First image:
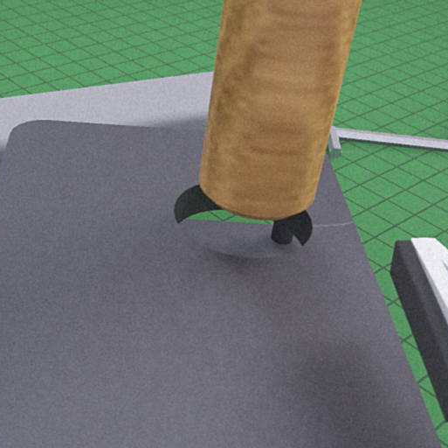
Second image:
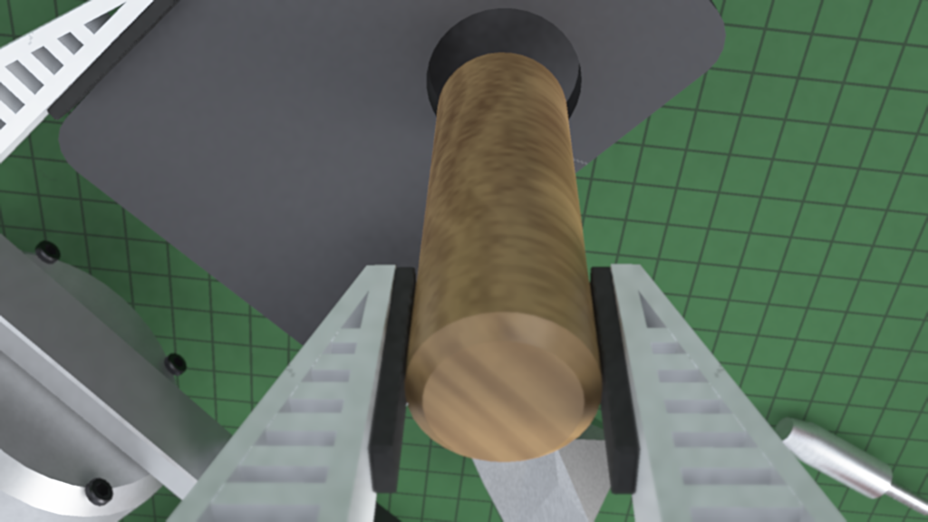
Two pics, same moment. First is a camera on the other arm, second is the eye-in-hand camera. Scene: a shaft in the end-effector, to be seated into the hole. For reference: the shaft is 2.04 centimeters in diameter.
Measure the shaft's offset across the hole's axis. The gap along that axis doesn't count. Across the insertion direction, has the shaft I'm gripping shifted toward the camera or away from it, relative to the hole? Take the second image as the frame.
It has shifted away from the camera.
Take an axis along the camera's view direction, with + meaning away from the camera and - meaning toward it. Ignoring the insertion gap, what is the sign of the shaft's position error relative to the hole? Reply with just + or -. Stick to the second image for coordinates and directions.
+
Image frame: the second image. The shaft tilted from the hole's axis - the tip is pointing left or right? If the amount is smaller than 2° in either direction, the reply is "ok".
ok
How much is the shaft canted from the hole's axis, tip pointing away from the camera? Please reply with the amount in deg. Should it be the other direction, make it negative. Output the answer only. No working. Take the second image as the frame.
0.0
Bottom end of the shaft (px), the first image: (254, 194)
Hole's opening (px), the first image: (242, 216)
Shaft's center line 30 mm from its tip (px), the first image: (285, 30)
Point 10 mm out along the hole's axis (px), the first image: (251, 168)
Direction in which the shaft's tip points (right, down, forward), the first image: [-0.08, 0.82, 0.57]
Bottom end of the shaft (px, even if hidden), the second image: (502, 108)
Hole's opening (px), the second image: (503, 83)
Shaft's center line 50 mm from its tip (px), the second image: (502, 289)
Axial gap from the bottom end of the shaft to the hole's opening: 5.6 mm
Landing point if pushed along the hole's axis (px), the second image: (502, 93)
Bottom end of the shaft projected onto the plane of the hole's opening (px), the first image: (249, 220)
